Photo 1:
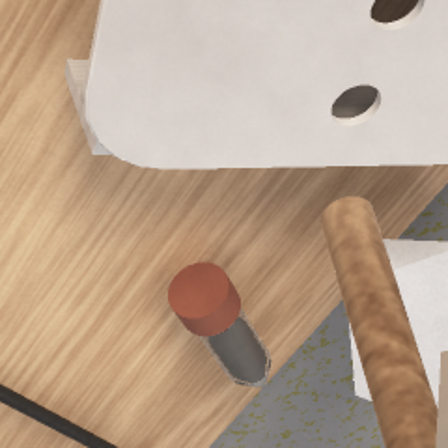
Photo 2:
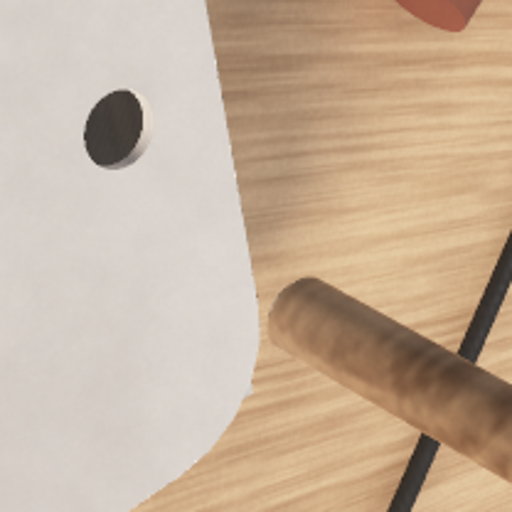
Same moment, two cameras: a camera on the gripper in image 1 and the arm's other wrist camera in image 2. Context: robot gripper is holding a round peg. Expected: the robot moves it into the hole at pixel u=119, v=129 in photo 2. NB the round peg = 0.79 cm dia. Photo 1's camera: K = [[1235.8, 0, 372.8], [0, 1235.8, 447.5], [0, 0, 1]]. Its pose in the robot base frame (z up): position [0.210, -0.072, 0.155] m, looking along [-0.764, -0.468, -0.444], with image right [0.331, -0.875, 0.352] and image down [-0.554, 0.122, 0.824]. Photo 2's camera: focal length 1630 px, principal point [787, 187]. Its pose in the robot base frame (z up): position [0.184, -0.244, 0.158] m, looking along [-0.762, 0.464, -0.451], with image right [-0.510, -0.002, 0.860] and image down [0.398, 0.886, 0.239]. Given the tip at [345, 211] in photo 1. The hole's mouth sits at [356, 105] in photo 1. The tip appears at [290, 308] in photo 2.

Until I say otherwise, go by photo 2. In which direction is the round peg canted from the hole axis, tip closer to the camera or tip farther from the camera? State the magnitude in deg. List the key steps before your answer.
Tip at [290, 308]
20 mm back along its center line: [441, 393]
If it were straight, that would be at [443, 366]
The difference has a component of 9.3 px farther from the camera
At about 6.32 px/mm, that's 9.3 / 6.32 = 1.5 mm
Its back end leans asin(1.5 / 20) = 4° that way, so its tip points closer to the camera
=> closer, 4°

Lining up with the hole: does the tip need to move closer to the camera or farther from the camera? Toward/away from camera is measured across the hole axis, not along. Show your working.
Photo 2: tip at [290, 308], hole at [119, 129]
Photo 1: tip at [345, 211], hole at [356, 105]
Let g be the gap along the axis, d the offset away from photo 2's camera, and s the offset downward in photo 2
s ≈ 11.3 mm
In photo 2 it looks 20.6 mm out along the axis: 0.66 g + 0.75 d - 0.03 s = 20.6
In photo 1 it looks -8.2 mm across the axis (right is positive): -0.98 d - 0.2 s = -8.2
Solving: g = 24.8 mm, d = 6.1 mm
=> closer

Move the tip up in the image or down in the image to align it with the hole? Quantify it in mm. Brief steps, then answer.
Tip at [290, 308], hole at [119, 129]
Gap along the axis ≈ 25.0 mm
Pushed straight in, it lands at [121, 244]
Its miss has a component of 108.1 px down in the image
Scale that way ≈ 9.57 px/mm
Offset = 108.1 / 9.57 = 11.3 mm
=> up, 11.3 mm

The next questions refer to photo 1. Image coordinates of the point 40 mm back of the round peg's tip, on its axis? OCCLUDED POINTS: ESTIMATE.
[413, 434]

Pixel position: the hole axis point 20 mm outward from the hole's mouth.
[401, 196]

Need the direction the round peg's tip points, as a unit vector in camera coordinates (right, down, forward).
[-0.23, -0.82, 0.53]

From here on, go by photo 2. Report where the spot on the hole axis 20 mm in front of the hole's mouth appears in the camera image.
[256, 174]

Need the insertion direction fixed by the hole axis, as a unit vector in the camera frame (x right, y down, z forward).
[-0.86, -0.24, 0.45]

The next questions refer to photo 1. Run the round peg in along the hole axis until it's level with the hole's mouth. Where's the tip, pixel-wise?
[290, 92]
